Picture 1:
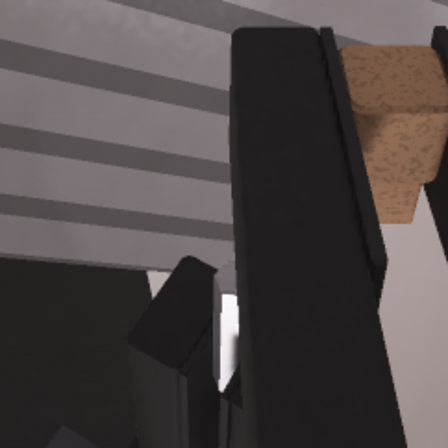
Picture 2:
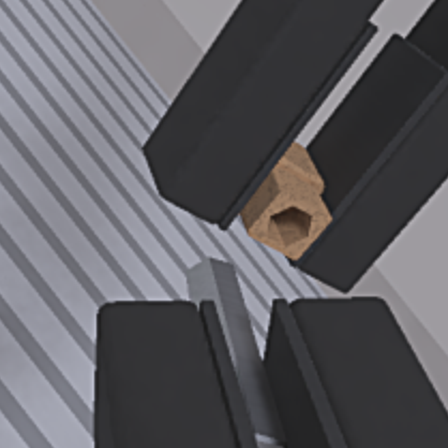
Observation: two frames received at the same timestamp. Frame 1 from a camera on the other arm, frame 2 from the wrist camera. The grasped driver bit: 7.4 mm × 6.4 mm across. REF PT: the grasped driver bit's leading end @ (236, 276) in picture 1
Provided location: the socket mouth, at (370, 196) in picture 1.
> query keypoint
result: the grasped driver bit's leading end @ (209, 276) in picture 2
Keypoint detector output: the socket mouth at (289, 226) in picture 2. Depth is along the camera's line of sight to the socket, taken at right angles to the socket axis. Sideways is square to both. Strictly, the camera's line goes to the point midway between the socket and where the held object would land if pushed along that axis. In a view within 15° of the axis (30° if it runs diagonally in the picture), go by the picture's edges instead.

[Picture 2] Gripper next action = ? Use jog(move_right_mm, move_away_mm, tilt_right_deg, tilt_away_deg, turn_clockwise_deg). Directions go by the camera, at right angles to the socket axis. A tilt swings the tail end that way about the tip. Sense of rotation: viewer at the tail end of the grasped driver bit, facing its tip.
jog(13.3, 13.3, 1, -1, 10)
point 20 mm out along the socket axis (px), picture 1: (353, 277)
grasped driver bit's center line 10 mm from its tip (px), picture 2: (221, 320)
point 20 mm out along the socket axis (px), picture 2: (321, 297)
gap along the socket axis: 24.3 mm
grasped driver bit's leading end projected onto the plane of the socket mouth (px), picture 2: (184, 191)
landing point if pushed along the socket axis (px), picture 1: (240, 181)
